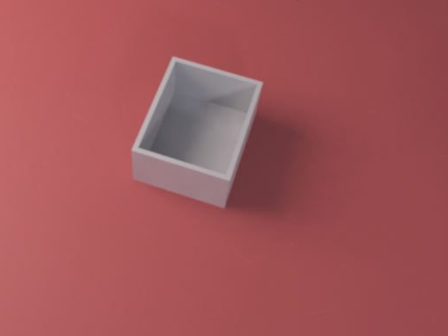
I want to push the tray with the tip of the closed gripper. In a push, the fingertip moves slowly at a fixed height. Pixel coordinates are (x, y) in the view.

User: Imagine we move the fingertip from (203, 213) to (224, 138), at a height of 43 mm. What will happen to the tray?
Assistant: It slides, and turns counterclockwise by about 20° (seen from above).
